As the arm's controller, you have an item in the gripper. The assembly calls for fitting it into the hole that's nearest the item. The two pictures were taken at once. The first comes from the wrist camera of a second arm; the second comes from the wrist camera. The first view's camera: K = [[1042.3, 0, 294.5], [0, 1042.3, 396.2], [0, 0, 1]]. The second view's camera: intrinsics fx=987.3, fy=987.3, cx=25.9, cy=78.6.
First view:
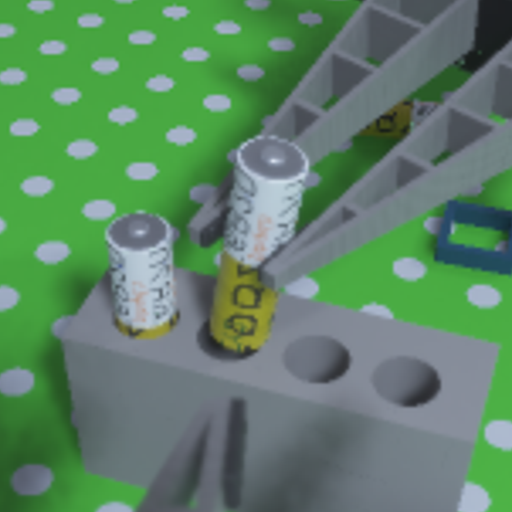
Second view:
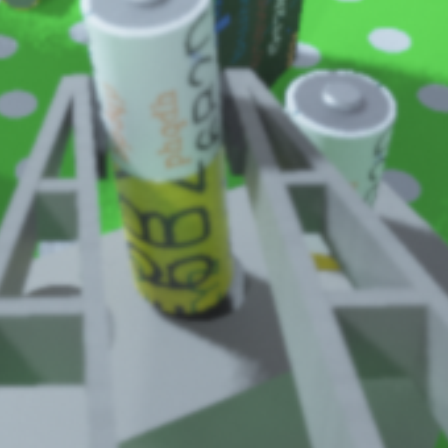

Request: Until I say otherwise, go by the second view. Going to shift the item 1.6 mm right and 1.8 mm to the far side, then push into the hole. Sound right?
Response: Not yet. Swing the item's top 7° right and 4° to the far side, pivoting on its tip. Then make that move, and guide it straight in.

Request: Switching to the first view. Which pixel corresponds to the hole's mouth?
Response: (230, 337)

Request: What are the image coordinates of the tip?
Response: (240, 329)

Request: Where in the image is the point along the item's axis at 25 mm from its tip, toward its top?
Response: (255, 250)

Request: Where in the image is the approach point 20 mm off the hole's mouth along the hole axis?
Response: (229, 272)

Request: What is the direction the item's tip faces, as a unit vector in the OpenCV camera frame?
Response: [-0.17, 0.63, 0.76]

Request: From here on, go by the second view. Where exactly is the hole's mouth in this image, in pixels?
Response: (193, 278)

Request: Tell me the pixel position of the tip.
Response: (182, 273)

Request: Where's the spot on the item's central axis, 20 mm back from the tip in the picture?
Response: (169, 177)

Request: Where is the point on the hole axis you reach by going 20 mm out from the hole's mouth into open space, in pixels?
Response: (201, 178)

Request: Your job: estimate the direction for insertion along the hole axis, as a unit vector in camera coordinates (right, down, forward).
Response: [0.05, 0.79, 0.61]

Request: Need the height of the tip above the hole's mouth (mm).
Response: 2.8

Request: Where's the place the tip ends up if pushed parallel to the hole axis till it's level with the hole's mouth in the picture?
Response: (181, 286)

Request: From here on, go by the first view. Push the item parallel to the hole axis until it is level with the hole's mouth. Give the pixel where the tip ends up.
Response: (240, 337)
